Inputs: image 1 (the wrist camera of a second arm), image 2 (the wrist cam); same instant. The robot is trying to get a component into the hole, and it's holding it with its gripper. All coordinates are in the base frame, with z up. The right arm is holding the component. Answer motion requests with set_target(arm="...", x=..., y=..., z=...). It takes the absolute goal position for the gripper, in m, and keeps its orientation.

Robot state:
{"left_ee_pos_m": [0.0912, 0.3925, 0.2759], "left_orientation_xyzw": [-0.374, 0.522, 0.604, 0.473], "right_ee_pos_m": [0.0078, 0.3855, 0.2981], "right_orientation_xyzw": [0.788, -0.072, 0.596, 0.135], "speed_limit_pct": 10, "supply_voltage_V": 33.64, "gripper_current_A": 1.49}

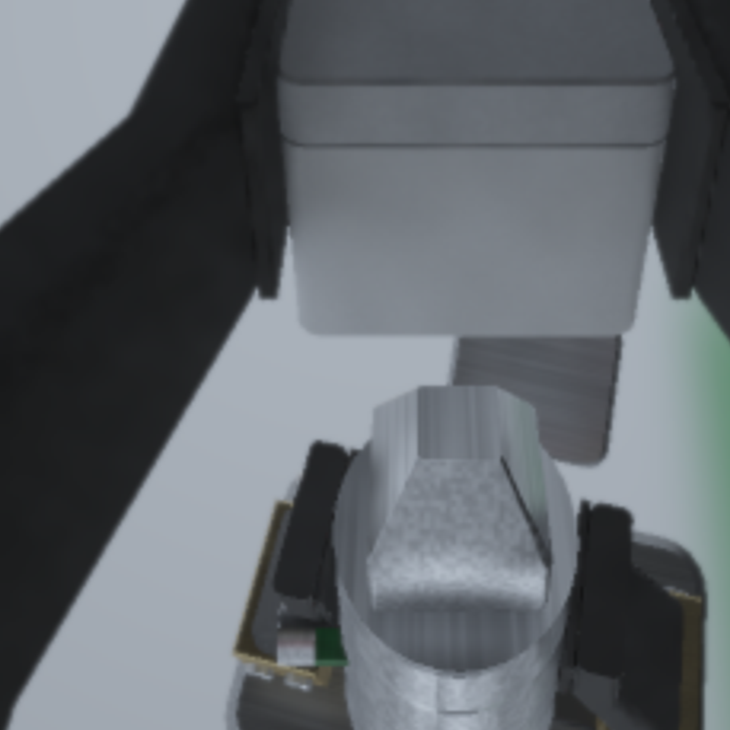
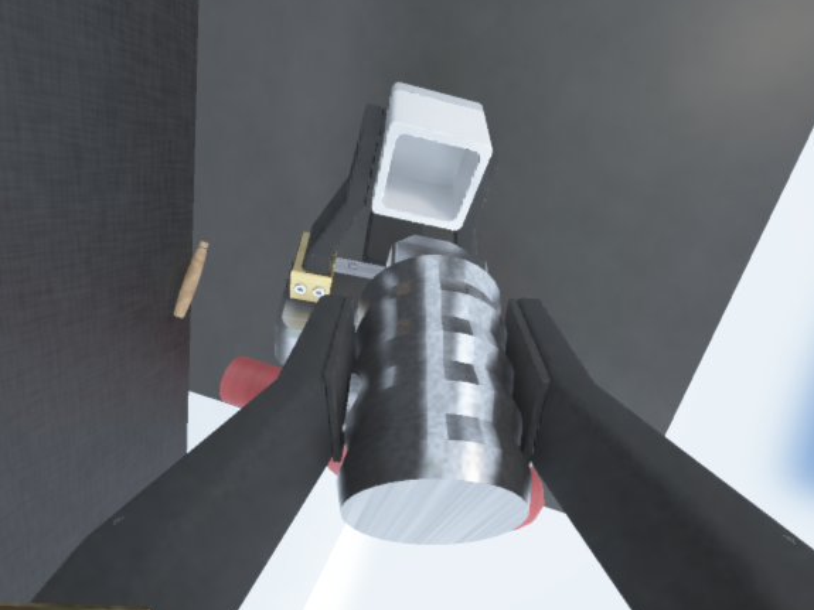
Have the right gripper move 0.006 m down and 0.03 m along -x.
set_target(arm="right", x=-0.0222, y=0.3855, z=0.2921)

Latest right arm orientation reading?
[0.788, -0.072, 0.596, 0.135]
